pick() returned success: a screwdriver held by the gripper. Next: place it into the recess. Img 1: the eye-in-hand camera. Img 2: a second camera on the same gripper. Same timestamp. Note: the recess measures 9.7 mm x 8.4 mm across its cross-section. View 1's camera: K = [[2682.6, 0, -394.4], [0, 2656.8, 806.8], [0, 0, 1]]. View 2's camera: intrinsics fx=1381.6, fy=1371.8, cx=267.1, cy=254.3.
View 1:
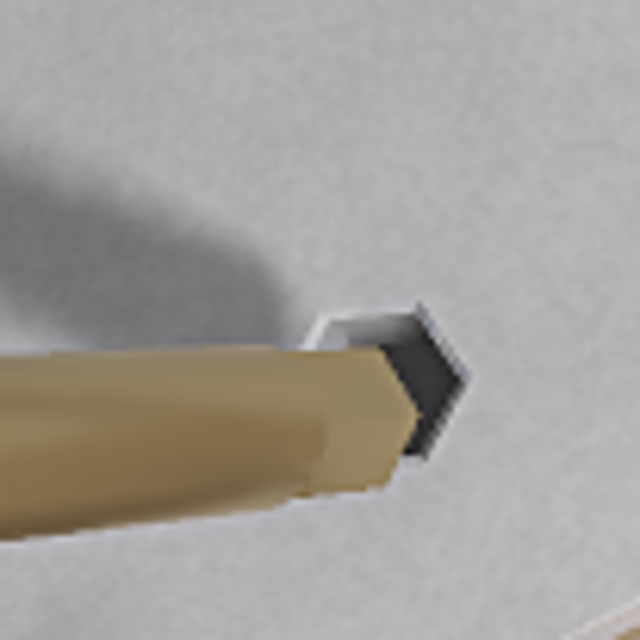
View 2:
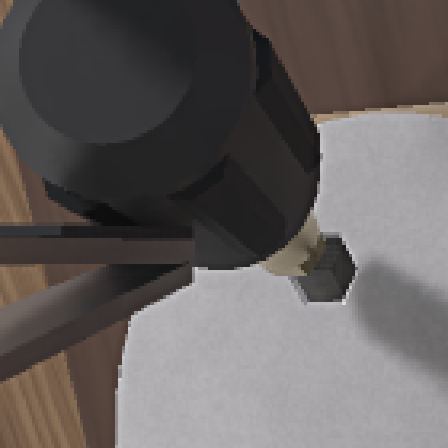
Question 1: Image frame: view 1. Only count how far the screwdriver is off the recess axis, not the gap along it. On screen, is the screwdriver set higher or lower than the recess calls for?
lower
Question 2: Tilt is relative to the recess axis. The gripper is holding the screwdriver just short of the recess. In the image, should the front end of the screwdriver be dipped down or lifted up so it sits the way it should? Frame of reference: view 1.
down
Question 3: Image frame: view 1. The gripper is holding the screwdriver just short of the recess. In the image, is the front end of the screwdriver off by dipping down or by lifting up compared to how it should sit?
up
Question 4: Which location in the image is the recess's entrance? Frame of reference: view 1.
(372, 385)
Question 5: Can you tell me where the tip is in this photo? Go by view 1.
(351, 420)
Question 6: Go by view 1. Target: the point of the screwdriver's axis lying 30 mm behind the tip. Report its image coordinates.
(21, 447)
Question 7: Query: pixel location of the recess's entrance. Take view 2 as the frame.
(322, 269)
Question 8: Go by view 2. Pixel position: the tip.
(292, 245)
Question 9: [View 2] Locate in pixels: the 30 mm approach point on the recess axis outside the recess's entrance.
(184, 272)
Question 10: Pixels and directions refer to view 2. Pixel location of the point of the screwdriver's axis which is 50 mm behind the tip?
(210, 160)
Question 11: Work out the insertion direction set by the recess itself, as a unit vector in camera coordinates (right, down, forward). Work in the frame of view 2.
[0.53, 0.00, 0.85]
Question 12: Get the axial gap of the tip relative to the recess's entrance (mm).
7.6 mm
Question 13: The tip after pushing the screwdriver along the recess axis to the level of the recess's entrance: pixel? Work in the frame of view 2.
(323, 245)
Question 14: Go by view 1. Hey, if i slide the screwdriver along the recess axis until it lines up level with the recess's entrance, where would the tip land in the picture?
(370, 438)
